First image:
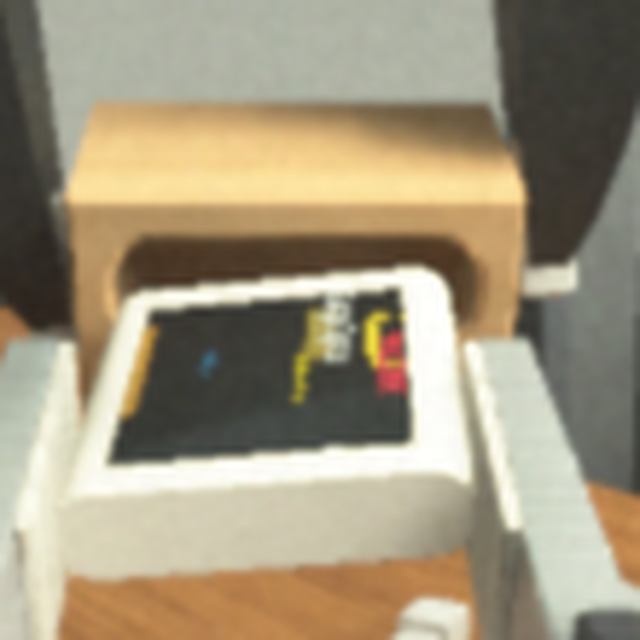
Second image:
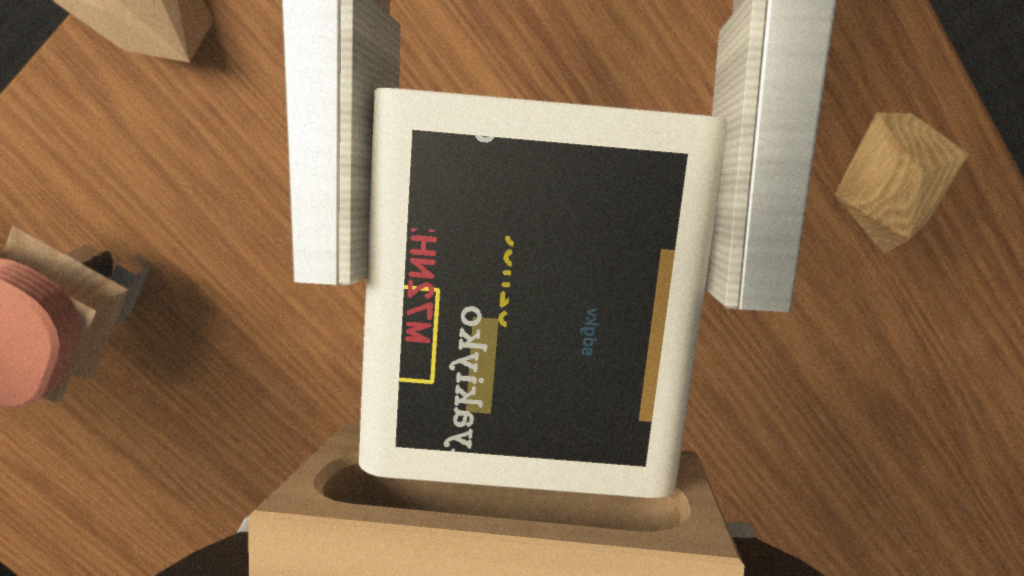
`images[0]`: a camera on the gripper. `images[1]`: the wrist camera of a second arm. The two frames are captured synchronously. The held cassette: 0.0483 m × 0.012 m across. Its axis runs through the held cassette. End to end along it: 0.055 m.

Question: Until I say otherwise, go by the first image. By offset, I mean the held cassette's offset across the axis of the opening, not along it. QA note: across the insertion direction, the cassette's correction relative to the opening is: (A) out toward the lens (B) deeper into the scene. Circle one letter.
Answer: A
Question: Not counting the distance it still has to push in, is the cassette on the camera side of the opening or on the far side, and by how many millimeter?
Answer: On the far side, 4 mm.
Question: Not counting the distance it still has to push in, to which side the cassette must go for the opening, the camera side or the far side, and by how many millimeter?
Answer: To the camera side, 4 mm.
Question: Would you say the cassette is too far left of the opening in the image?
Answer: Yes
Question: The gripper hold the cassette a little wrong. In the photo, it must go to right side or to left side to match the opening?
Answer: Right side
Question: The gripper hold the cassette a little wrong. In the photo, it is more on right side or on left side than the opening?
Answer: Left side
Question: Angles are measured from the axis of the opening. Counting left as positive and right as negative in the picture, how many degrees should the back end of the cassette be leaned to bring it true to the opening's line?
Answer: -3°
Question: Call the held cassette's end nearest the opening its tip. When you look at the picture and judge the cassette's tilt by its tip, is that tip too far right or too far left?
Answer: The tip is too far right.
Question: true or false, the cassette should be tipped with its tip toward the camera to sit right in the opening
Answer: true
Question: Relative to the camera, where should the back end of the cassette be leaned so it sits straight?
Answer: Away from the camera
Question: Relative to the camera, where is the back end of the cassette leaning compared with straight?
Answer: Toward the camera
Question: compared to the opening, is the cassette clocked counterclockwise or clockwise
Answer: counterclockwise
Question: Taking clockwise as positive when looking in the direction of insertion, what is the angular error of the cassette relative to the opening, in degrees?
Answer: -7°
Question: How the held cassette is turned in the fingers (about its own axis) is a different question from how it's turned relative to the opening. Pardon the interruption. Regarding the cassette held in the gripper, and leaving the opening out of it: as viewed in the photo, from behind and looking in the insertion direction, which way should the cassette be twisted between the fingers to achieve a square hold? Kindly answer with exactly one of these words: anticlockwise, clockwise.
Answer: clockwise
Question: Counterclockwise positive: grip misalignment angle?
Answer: +7°
